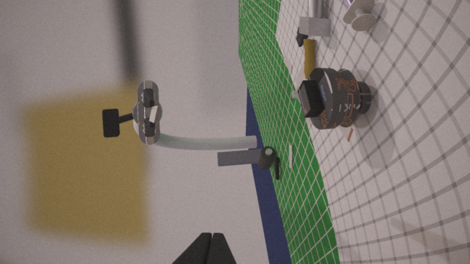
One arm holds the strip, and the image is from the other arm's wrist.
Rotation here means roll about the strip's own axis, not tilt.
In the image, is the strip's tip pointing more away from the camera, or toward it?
Toward
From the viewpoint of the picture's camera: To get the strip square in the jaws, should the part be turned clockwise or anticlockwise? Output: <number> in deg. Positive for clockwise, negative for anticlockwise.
-15.0
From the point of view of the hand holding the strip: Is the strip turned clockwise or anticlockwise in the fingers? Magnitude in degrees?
15.0° anticlockwise
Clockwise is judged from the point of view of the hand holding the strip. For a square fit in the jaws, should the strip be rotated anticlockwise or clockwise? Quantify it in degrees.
15.0° clockwise
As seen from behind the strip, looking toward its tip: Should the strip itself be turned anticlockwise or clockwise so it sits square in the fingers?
Clockwise
